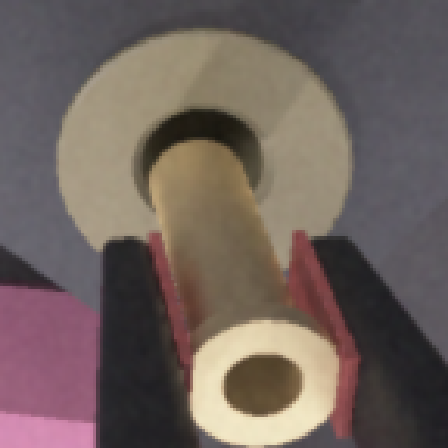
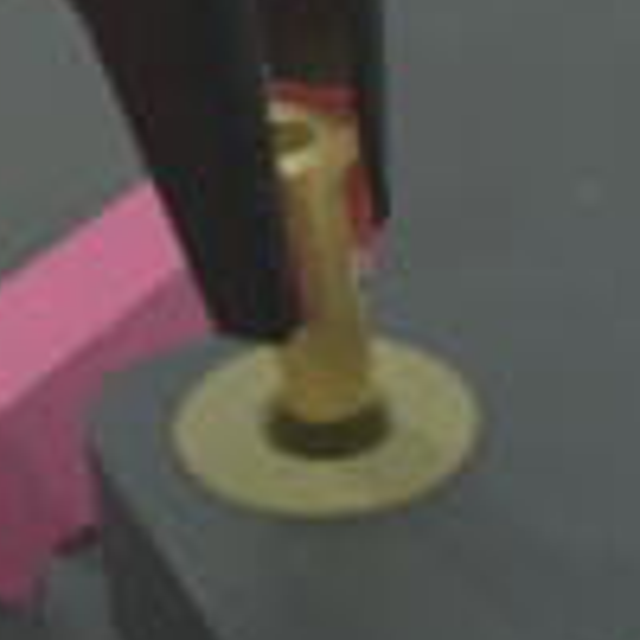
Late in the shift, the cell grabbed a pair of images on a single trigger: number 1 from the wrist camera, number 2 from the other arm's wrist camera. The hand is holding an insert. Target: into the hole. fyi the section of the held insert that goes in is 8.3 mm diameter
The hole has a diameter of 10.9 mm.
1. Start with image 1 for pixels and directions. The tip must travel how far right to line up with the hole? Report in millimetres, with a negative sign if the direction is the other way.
1
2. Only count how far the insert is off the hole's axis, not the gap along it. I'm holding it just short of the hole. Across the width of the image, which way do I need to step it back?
To the right.
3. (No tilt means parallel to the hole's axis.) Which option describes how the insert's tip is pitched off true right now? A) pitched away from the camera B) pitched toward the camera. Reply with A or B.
B
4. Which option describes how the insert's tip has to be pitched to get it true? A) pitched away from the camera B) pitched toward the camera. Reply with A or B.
A
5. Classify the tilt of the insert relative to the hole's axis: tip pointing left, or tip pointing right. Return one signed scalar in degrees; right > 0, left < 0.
-5
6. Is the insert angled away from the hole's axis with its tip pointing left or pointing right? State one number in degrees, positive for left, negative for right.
5
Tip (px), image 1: (196, 180)
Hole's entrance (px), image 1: (203, 167)
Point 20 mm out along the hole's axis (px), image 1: (228, 297)
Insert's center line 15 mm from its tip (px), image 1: (231, 289)
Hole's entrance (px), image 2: (327, 416)
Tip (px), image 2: (330, 390)
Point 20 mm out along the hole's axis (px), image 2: (317, 217)
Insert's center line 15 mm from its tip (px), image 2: (302, 247)
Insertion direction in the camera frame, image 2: [-0.01, 0.85, 0.53]
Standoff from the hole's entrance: 2 mm
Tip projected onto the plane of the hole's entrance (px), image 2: (331, 411)
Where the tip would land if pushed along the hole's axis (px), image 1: (194, 167)
